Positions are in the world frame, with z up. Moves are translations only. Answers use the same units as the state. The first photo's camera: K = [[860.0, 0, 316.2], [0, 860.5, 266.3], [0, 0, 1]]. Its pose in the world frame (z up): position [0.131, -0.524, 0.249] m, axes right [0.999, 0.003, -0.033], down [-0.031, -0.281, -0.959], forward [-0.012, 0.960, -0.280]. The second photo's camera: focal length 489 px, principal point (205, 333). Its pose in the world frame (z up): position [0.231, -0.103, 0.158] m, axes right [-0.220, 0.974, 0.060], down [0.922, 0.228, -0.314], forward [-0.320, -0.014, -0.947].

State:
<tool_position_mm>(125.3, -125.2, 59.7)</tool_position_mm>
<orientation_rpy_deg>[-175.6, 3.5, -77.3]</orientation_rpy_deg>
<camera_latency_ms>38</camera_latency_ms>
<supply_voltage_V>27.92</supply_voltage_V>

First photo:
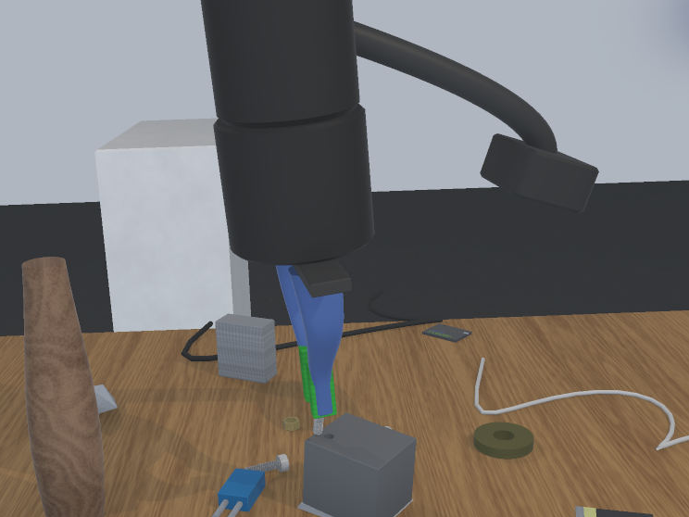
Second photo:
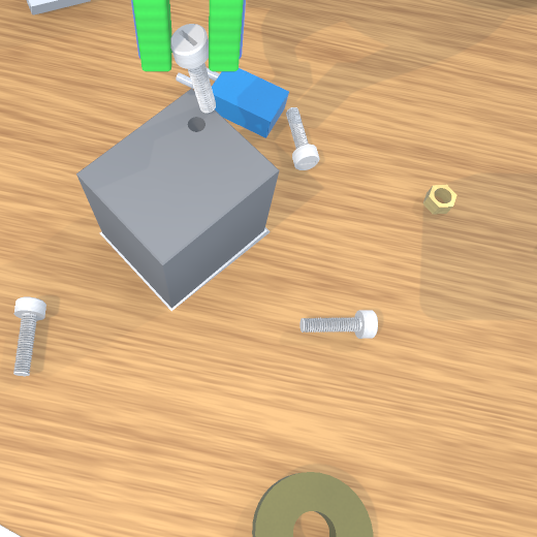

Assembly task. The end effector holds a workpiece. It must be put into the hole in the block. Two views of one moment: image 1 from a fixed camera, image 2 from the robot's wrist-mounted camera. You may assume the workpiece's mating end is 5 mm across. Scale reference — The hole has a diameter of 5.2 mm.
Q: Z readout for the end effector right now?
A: 59.7 mm
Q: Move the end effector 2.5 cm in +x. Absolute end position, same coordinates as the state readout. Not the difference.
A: (150.3, -125.2, 59.7)
